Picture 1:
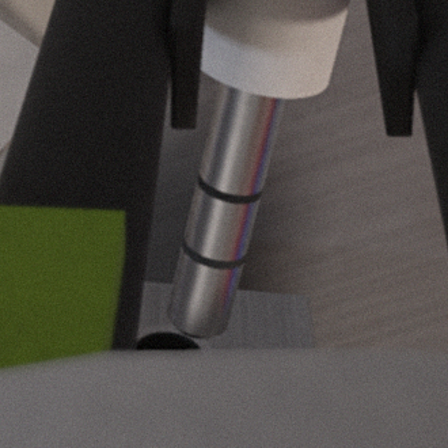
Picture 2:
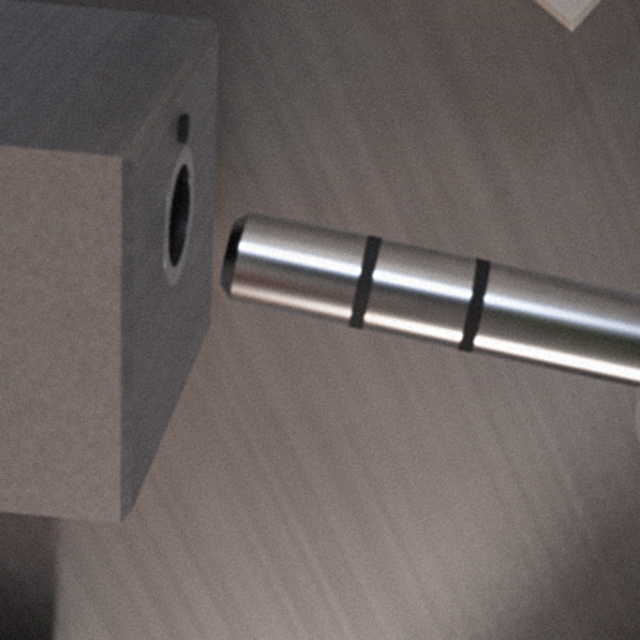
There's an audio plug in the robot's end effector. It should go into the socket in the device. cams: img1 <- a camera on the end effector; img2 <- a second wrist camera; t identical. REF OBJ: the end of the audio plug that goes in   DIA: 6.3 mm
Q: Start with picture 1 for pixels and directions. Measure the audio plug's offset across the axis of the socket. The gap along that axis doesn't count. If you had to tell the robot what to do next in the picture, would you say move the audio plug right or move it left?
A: I'd say move it left.
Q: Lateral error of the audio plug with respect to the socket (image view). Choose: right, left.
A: Right
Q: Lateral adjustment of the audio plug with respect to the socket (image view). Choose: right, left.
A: Left
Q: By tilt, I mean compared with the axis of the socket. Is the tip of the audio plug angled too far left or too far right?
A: Too far left
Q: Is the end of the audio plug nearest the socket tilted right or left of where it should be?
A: left
